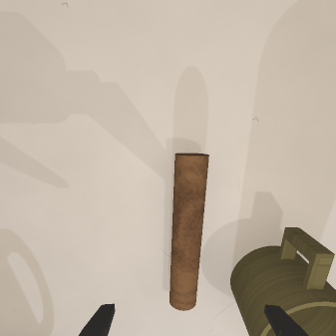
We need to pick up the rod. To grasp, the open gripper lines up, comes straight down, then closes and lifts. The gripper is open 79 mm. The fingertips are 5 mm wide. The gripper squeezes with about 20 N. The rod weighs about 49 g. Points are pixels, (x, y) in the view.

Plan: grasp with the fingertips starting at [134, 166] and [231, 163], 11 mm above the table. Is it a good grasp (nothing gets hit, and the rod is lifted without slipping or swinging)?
Yes
